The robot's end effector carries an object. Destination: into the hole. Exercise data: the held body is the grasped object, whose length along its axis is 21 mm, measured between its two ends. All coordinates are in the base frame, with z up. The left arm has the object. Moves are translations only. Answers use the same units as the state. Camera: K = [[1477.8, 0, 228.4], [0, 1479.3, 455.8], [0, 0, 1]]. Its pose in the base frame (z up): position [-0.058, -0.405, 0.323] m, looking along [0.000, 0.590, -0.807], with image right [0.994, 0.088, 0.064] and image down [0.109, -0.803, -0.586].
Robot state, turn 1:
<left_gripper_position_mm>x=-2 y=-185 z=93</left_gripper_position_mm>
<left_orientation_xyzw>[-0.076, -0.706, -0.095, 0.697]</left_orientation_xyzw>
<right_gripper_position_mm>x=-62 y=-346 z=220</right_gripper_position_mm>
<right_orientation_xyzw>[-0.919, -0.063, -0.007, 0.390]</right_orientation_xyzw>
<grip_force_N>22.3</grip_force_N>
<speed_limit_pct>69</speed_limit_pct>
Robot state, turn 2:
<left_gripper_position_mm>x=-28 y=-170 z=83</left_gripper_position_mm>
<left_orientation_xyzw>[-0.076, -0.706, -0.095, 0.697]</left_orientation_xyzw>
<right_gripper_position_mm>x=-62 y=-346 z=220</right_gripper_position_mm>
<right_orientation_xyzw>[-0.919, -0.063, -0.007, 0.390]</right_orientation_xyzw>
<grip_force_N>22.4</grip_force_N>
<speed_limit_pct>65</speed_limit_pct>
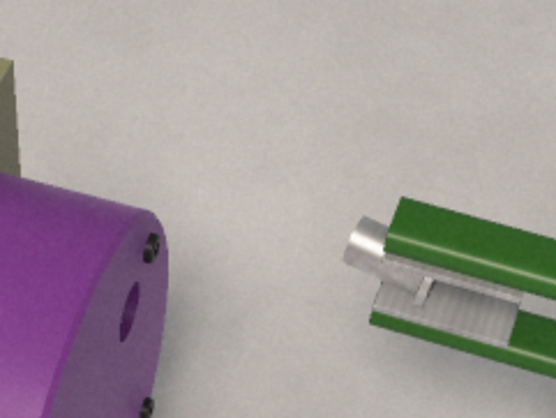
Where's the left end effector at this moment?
x=-28 y=-170 z=83
